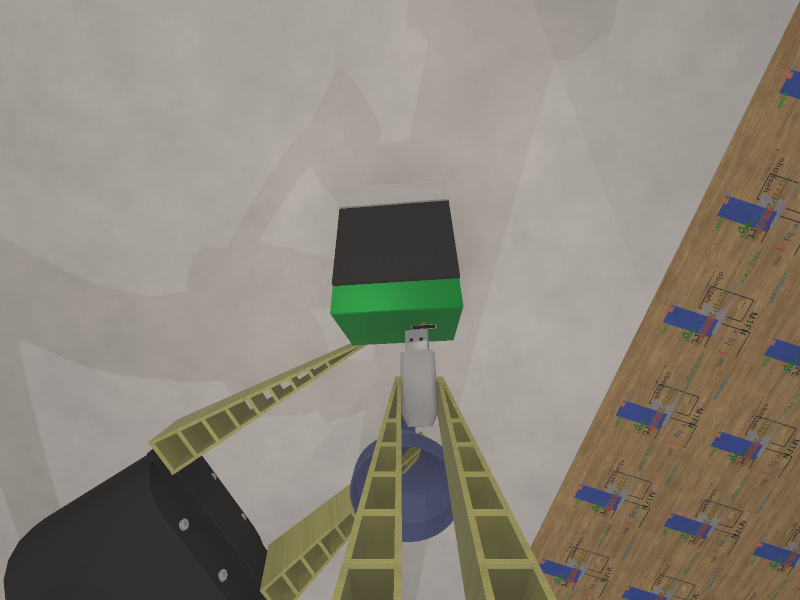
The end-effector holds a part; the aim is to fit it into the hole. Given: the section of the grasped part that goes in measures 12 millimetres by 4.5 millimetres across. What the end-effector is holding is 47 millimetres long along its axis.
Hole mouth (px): (423, 326)
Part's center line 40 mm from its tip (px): (419, 409)
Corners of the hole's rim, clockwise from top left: (412, 325), (435, 324), (435, 327), (412, 329)
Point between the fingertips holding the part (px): (418, 389)
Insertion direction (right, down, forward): [-0.03, -0.88, 0.47]
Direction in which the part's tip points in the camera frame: [-0.01, -0.90, 0.43]
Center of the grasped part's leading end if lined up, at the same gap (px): (423, 330)
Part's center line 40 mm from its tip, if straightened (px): (421, 409)
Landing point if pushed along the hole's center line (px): (416, 327)
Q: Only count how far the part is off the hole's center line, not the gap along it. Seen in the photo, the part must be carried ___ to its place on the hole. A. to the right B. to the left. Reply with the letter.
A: A
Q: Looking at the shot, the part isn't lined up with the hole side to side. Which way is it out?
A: Left
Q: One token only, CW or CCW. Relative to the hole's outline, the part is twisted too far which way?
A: CCW
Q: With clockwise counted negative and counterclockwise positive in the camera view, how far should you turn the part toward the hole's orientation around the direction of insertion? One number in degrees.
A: -10°
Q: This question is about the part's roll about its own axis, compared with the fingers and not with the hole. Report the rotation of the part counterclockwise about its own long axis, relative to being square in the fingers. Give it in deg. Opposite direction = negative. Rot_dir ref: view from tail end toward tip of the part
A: 14
